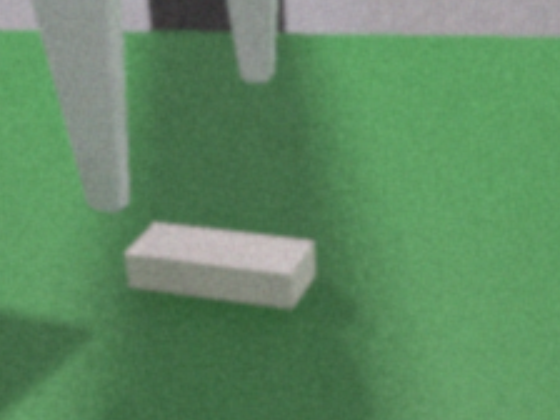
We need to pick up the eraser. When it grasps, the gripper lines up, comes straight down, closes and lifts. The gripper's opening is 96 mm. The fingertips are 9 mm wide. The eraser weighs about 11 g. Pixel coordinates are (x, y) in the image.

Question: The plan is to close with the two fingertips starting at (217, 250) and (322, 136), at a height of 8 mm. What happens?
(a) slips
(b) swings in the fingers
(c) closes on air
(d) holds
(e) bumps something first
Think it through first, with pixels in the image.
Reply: Way in: a finger hits the eraser at (204, 240).
Answer: e
